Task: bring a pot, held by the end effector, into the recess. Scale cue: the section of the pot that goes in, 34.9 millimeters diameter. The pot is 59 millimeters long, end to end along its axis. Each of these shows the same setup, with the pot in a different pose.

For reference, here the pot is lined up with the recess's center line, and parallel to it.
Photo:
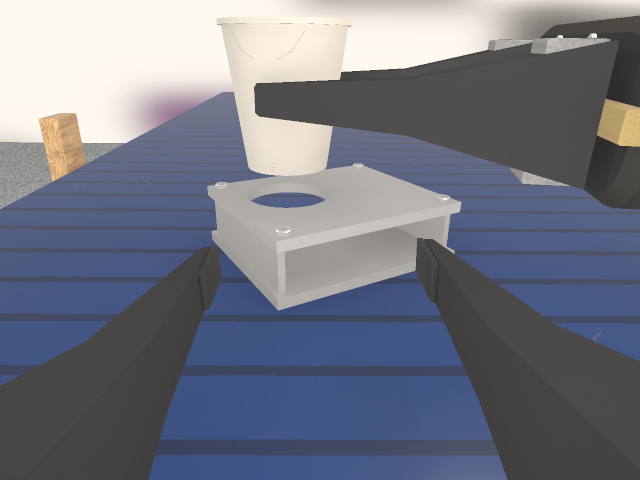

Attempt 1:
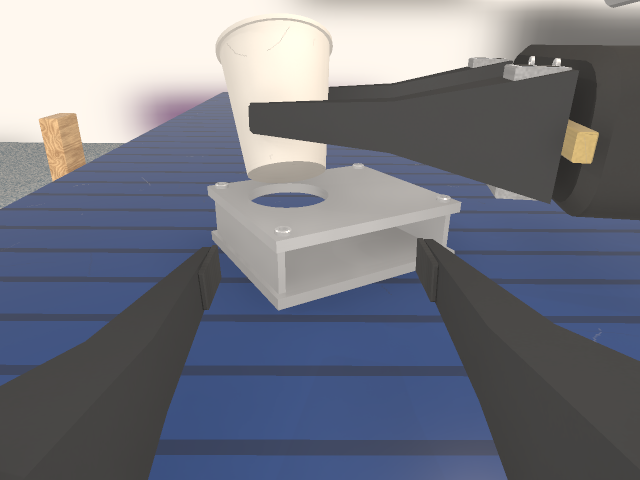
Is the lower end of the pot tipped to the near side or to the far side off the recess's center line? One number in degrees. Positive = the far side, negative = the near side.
-30

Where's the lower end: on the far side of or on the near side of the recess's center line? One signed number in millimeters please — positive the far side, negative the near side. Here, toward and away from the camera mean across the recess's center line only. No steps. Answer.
-2.6

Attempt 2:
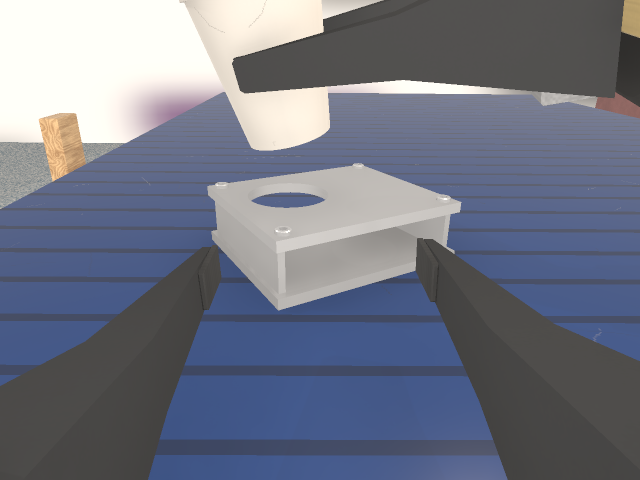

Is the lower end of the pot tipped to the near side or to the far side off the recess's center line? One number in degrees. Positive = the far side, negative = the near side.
6

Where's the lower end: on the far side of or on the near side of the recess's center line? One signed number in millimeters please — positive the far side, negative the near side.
-5.9

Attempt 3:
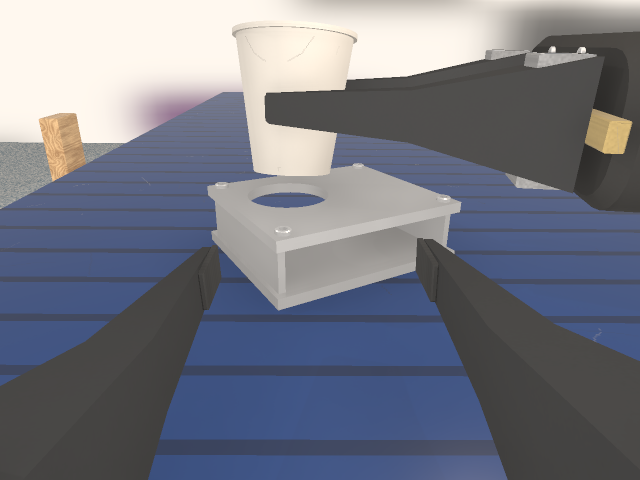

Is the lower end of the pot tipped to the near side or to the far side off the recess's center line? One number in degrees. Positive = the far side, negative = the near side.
-8

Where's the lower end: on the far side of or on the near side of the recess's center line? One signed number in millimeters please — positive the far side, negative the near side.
4.5

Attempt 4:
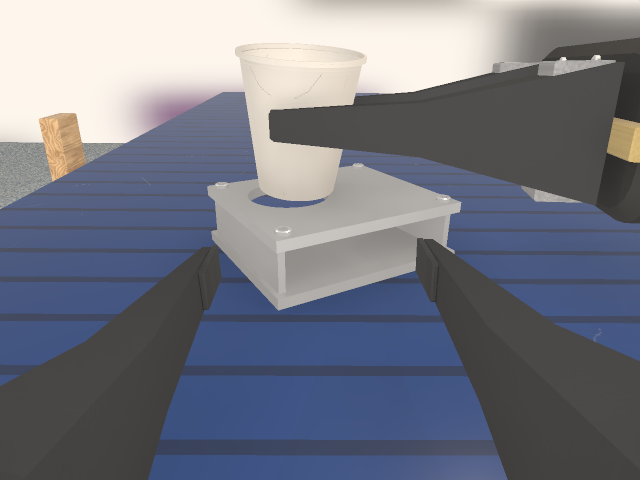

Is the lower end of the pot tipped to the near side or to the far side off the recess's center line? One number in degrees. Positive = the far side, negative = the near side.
6

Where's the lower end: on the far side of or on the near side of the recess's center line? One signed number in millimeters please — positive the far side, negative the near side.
5.6
